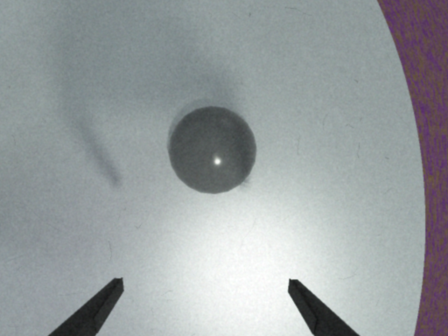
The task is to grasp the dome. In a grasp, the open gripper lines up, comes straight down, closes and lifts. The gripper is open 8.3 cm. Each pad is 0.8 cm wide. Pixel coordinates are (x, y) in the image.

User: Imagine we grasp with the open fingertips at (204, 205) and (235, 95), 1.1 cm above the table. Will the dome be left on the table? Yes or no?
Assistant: No
